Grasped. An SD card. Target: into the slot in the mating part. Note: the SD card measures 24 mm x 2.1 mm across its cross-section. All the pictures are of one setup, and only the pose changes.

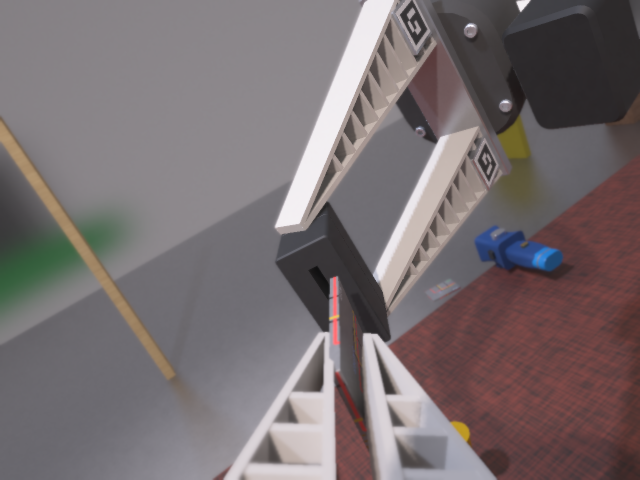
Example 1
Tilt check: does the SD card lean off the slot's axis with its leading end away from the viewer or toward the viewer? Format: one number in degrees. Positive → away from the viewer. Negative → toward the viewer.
0
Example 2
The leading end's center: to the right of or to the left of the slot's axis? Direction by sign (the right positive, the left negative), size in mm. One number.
3.9
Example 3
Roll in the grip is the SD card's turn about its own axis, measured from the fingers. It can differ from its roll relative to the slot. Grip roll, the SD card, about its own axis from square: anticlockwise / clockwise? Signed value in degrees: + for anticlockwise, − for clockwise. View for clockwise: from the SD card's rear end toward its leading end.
22
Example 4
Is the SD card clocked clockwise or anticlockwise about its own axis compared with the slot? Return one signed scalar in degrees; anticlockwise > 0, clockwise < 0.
-8

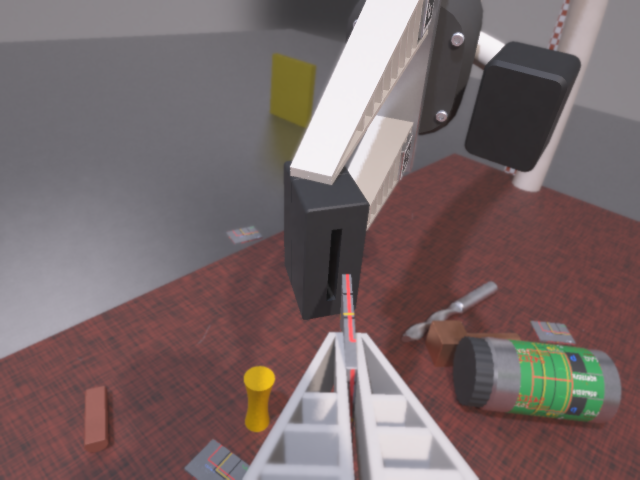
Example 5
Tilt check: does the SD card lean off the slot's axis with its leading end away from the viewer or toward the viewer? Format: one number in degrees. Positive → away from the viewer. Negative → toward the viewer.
18
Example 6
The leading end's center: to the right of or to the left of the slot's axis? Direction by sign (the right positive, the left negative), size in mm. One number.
-2.4
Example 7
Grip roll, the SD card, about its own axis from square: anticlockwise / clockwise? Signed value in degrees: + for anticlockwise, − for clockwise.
0
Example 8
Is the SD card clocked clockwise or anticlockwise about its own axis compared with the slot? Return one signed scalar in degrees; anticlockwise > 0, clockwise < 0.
0

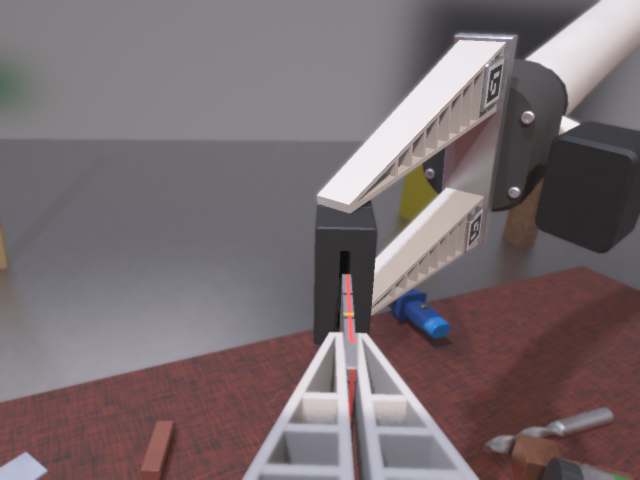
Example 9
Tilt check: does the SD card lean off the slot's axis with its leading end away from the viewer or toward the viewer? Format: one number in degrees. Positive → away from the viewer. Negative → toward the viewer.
0
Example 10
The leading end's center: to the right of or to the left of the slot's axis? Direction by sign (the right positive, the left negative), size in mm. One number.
0.0
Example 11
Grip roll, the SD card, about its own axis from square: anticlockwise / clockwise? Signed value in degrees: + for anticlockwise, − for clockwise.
0
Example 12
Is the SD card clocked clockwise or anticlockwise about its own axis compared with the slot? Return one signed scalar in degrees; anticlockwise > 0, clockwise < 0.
0

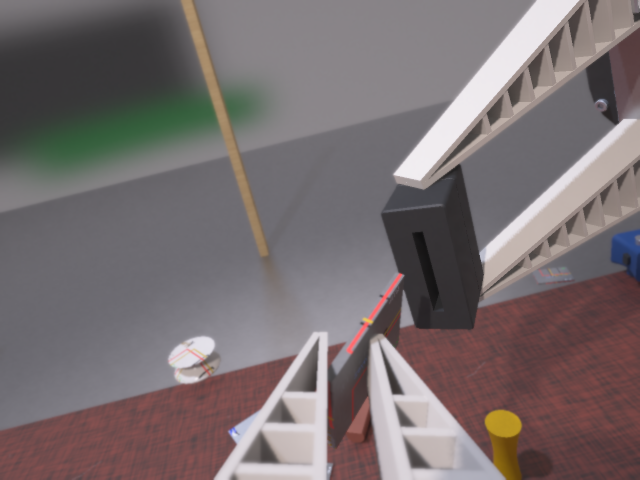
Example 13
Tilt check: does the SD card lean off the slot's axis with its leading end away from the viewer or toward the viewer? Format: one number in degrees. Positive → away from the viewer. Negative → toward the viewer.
-5
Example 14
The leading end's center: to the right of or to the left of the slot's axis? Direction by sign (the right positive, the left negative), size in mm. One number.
-3.9
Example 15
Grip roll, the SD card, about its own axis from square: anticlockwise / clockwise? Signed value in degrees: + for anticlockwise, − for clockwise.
4
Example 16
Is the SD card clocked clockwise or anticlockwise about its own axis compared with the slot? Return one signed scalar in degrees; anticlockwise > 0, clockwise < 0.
-19

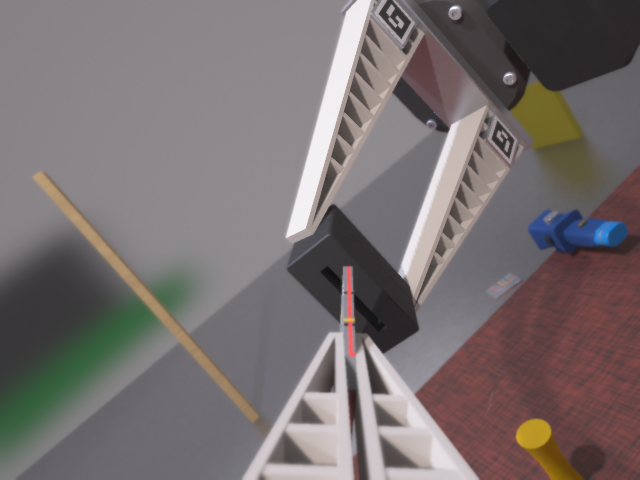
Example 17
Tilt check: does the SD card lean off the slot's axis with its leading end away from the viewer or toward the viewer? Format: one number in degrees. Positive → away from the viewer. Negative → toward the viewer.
-16
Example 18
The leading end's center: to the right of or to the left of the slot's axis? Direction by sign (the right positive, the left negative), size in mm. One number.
-2.2
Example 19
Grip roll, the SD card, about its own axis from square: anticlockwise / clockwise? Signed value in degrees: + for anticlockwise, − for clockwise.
0
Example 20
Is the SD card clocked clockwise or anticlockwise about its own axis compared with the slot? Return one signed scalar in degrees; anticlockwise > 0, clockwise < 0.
-43

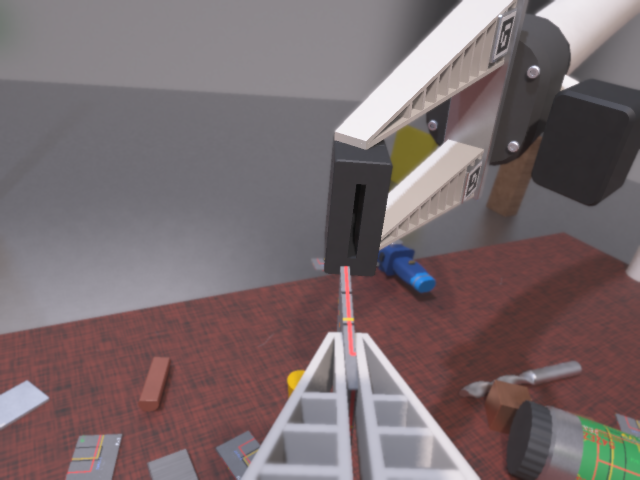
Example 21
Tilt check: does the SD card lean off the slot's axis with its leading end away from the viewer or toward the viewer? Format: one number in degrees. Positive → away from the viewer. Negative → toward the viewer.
-7
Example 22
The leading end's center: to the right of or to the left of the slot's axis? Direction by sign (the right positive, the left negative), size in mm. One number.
-5.2
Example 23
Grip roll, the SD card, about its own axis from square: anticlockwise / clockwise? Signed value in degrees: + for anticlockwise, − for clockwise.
0
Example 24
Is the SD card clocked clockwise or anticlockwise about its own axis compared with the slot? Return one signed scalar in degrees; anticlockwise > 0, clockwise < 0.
3

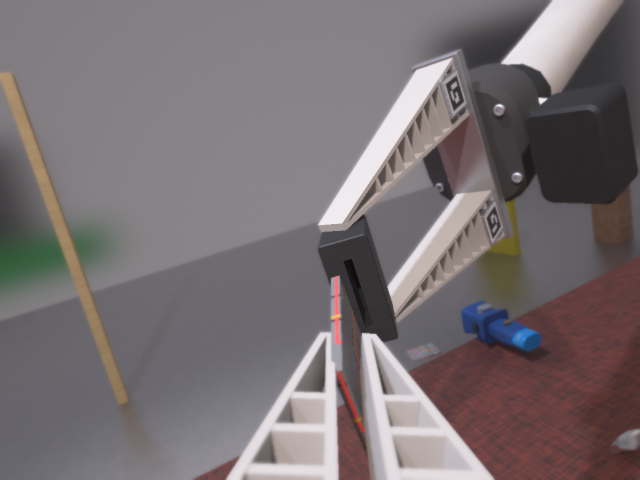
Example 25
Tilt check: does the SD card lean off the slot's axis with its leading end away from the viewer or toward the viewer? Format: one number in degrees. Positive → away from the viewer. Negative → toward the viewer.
-8
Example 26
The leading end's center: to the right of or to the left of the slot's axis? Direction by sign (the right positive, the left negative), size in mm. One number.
-2.5
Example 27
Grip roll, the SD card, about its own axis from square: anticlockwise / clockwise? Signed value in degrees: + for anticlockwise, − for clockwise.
20
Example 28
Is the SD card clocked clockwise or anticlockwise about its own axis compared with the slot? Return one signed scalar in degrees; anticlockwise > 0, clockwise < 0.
0

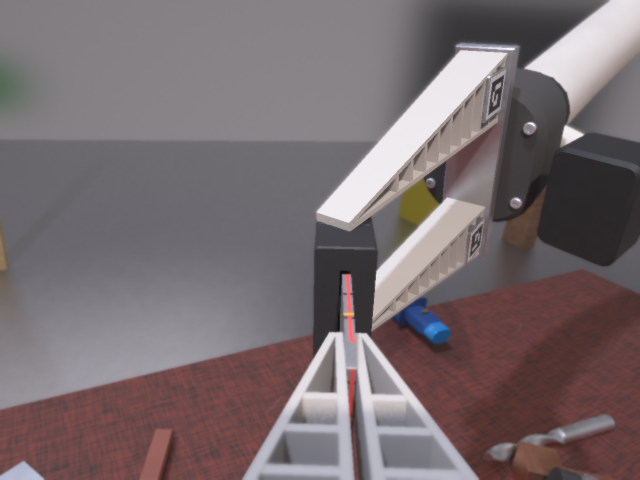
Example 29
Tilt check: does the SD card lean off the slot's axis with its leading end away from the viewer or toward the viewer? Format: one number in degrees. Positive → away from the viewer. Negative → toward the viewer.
0
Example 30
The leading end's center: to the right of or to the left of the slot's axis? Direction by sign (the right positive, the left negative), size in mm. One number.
0.3
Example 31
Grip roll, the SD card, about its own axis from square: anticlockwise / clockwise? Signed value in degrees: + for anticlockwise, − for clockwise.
0
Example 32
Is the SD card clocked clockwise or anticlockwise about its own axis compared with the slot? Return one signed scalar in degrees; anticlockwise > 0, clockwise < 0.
0
